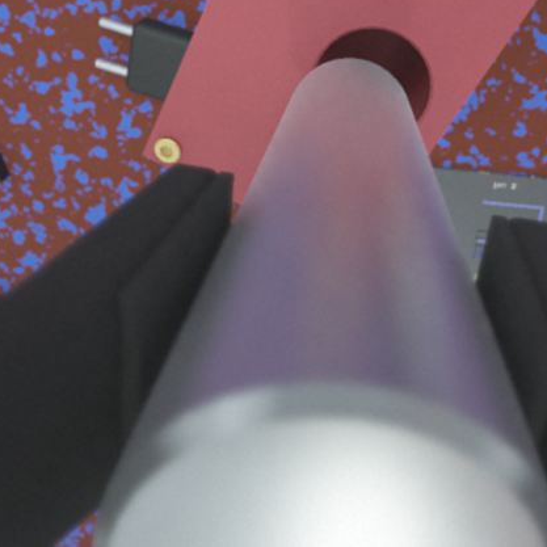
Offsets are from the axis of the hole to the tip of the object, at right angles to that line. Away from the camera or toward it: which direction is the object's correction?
Toward the camera.
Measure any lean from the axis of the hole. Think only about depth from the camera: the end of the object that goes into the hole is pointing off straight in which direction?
Away from the camera
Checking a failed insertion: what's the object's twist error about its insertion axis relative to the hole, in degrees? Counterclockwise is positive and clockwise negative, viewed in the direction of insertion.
22°
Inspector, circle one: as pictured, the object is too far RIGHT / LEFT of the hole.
Left
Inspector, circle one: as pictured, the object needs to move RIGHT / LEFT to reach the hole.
Right
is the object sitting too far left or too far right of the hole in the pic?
too far left
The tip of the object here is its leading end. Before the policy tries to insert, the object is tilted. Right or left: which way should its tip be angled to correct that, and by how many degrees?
Right, 3 degrees
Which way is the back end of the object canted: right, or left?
It's canted right.
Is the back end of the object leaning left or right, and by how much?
Right, 3°
